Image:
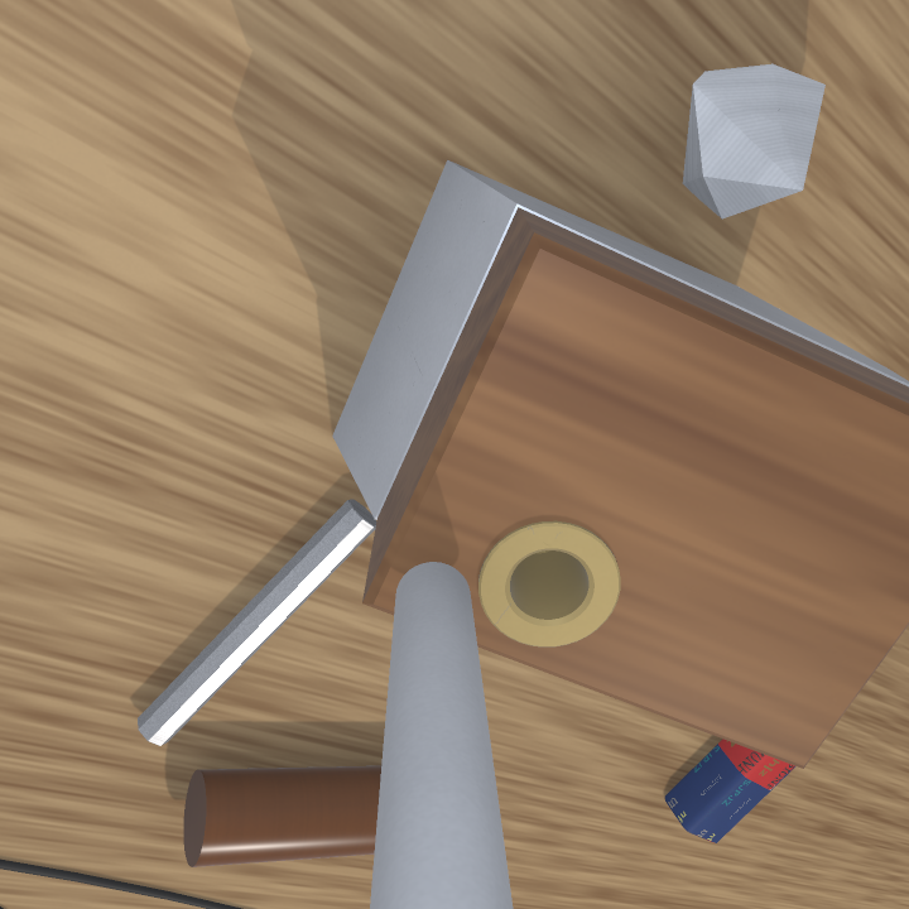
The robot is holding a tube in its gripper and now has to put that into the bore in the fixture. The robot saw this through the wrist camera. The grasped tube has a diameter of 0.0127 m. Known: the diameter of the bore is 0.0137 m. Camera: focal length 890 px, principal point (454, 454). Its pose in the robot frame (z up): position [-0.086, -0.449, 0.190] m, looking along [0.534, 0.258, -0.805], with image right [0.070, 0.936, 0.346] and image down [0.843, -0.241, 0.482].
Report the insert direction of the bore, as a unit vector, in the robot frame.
[0.19, 0.33, -0.93]

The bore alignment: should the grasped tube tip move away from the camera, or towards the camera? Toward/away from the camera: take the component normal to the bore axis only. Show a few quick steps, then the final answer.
Leading end at (433, 597), bore at (549, 588)
Gap along the axis ≈ 3.1 mm
Pushed straight in, it lands at (433, 587)
Its miss has a component of 9.1 px towards the camera
Scale that way ≈ 5.07 px/mm
Offset = 9.1 / 5.07 = 1.8 mm
=> away

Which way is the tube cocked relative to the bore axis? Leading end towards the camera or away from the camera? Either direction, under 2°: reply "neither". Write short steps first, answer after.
Leading end at (433, 597)
50 mm back along its center line: (437, 762)
If it were straight, that would be at (424, 818)
The difference has a component of 51.3 px towards the camera
At about 6.86 px/mm, that's 51.3 / 6.86 = 7.5 mm
Its rear end leans asin(7.5 / 50) = 9° that way, so its leading end points away from the camera
=> away

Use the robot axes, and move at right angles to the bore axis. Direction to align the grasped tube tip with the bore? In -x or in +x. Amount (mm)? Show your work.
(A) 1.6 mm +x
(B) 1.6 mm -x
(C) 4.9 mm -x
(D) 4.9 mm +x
Move right ≈ 20.0 mm, along [-0.01, 0.94, 0.33]
Move away from the camera ≈ 1.8 mm, along [0.98, -0.05, 0.18]
x: 20.0 × -0.01 + 1.8 × 0.98 = 1.6 mm
=> A

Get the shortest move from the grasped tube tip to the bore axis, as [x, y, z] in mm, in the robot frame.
[1.5, 18.8, 6.9]

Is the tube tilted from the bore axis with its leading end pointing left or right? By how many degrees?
left, 2°

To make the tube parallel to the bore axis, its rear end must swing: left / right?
left

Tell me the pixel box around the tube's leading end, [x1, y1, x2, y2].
[395, 561, 470, 632]

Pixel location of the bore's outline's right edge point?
(589, 585)

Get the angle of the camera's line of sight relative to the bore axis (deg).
31°

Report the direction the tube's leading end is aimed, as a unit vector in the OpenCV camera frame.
[-0.03, -0.22, 0.97]
